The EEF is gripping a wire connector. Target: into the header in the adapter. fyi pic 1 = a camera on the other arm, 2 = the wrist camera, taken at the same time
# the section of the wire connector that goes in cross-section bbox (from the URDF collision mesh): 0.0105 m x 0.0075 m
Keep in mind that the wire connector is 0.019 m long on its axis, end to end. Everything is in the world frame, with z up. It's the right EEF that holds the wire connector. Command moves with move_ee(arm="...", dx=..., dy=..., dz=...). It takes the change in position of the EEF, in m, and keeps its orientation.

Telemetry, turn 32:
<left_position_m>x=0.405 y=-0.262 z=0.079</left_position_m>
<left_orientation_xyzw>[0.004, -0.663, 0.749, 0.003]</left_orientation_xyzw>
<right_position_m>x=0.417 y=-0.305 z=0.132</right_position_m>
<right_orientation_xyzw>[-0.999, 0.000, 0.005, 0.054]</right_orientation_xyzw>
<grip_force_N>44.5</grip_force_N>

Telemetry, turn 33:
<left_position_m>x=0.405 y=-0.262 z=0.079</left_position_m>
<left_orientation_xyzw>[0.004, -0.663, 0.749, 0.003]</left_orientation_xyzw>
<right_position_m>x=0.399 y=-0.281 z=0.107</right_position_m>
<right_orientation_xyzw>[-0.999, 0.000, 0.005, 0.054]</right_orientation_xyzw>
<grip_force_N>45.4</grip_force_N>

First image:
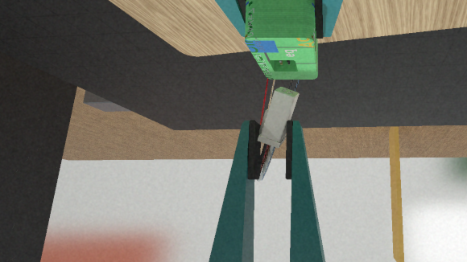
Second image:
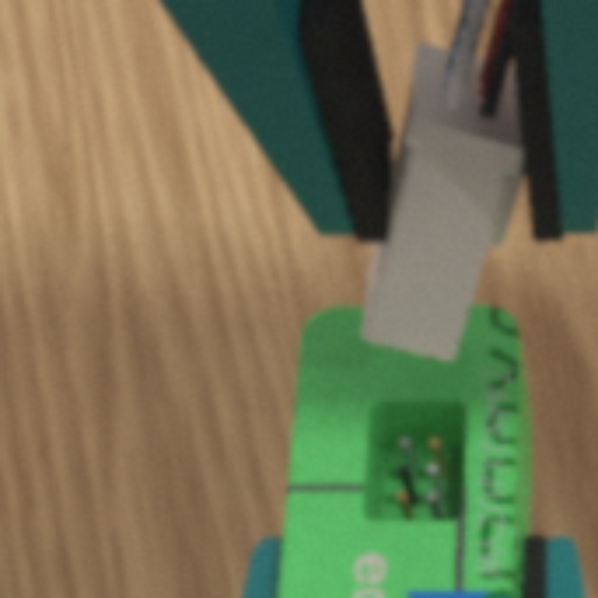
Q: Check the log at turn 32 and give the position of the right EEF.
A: x=0.417 y=-0.305 z=0.132
